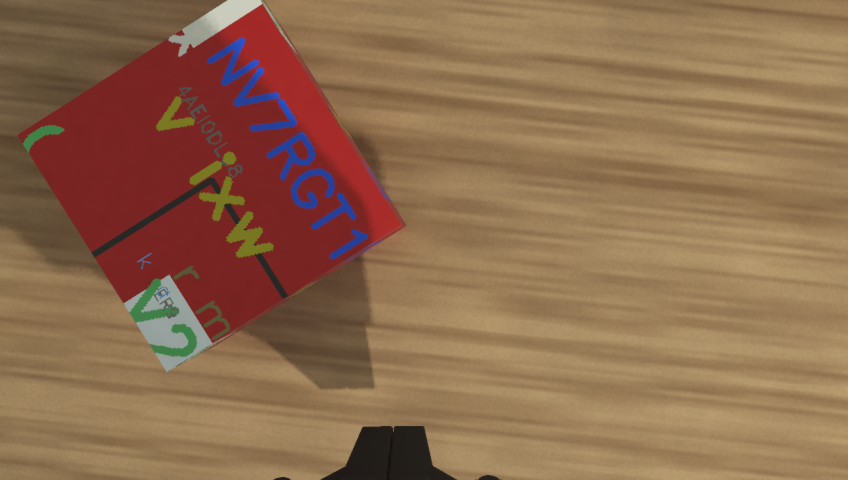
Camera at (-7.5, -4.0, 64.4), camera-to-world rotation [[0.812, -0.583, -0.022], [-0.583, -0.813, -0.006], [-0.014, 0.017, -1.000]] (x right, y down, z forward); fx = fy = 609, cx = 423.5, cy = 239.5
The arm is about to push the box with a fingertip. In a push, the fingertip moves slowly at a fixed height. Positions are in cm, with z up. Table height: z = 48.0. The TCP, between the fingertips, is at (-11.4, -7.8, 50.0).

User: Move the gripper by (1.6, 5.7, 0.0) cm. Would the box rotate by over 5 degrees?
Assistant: Yes.
